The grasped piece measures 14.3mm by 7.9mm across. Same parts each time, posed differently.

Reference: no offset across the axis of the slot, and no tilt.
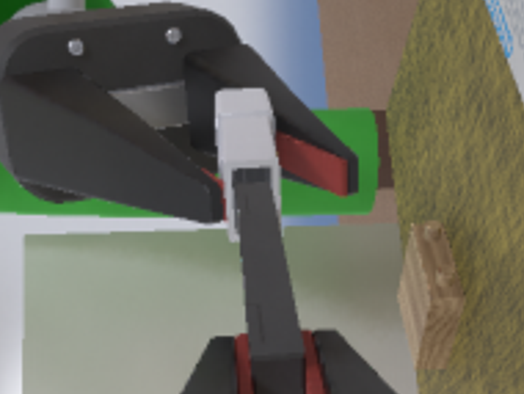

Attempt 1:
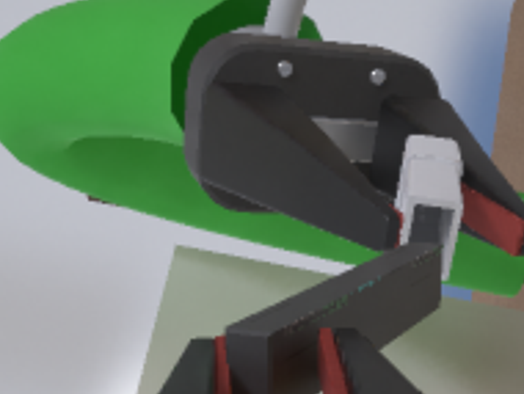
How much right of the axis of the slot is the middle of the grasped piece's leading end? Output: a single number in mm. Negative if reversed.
-0.8
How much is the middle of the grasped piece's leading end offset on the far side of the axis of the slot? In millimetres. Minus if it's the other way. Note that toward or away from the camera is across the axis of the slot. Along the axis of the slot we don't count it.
3.7

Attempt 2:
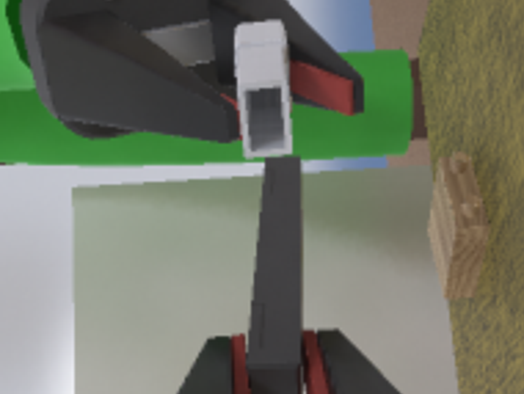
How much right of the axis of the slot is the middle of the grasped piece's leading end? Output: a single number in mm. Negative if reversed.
3.5
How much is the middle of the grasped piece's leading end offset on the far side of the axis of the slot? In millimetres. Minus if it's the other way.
3.8

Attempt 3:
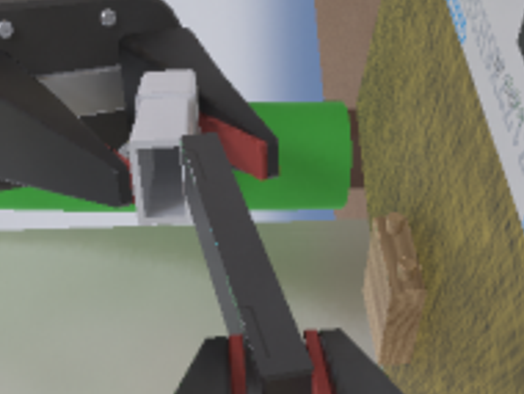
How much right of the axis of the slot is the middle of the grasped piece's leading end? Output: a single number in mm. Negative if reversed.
8.1
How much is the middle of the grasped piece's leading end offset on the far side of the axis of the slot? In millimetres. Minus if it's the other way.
-6.7
